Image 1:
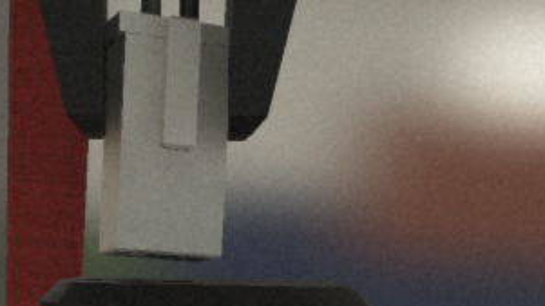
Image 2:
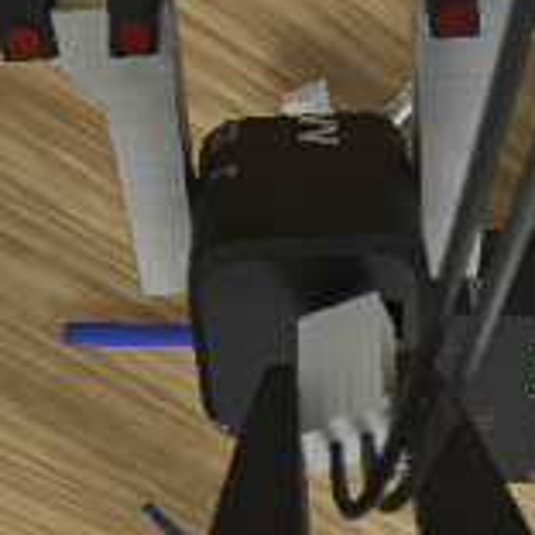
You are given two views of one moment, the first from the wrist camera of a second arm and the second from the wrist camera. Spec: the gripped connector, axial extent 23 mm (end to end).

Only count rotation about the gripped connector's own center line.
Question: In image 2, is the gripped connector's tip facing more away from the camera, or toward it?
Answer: Away
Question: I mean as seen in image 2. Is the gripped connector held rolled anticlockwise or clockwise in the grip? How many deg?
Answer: Anticlockwise, 19°
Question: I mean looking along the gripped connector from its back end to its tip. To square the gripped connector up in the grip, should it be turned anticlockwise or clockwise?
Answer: Clockwise
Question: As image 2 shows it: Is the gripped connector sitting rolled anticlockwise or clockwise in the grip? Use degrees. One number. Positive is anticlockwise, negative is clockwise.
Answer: 19
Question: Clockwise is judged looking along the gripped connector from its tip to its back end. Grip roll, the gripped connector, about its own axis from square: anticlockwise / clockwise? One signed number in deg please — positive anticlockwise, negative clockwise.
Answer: -19
